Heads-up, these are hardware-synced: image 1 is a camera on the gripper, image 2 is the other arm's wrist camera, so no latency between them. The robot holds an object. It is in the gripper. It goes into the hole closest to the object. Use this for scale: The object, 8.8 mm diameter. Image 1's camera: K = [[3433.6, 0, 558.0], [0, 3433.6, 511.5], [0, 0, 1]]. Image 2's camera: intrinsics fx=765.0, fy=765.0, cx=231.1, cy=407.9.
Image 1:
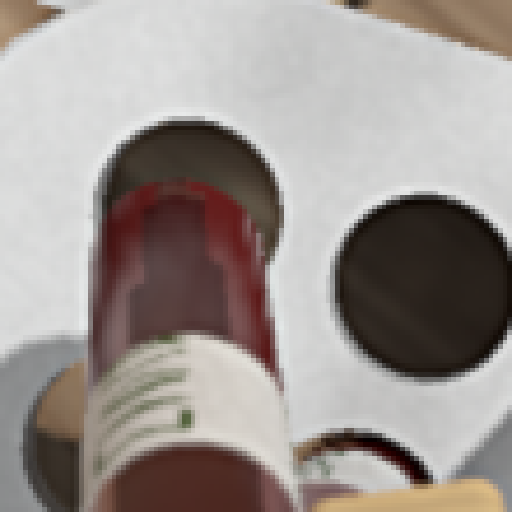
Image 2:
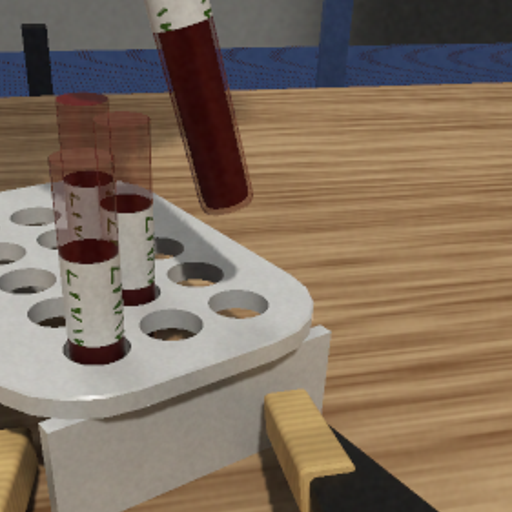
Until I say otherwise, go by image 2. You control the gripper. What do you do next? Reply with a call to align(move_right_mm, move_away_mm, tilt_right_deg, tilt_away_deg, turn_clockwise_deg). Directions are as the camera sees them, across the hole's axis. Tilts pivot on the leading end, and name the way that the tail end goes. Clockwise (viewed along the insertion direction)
align(2.3, 0.7, 15, -1, 0)
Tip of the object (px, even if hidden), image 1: (177, 258)
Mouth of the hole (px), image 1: (187, 214)
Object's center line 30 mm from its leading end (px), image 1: (187, 453)
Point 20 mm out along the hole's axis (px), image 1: (134, 231)
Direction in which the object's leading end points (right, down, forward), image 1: [-0.12, -0.35, 0.93]
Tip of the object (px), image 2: (228, 205)
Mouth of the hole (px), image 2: (238, 303)
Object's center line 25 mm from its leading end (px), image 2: (186, 41)
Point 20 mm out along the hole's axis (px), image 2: (242, 193)
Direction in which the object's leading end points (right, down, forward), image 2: [0.24, 0.80, 0.55]
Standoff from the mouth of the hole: 18 mm
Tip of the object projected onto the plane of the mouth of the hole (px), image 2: (225, 305)
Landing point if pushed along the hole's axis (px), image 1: (221, 240)
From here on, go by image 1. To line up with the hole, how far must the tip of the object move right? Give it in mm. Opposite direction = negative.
-2
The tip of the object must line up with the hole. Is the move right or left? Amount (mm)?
Left, 2 mm
